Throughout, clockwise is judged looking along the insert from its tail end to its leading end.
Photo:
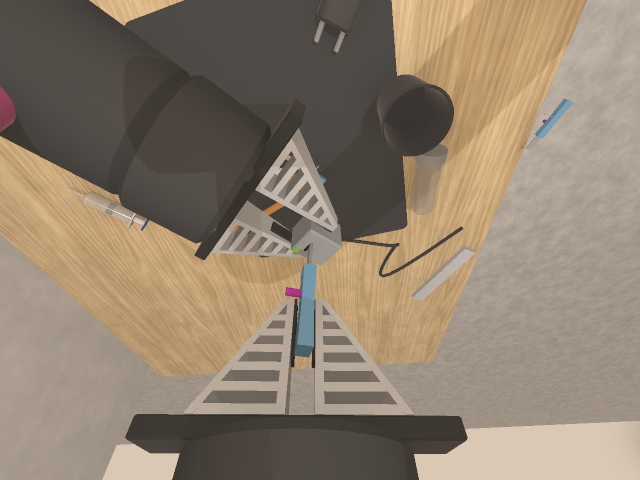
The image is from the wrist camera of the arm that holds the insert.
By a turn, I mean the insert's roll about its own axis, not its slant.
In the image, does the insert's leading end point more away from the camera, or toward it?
away
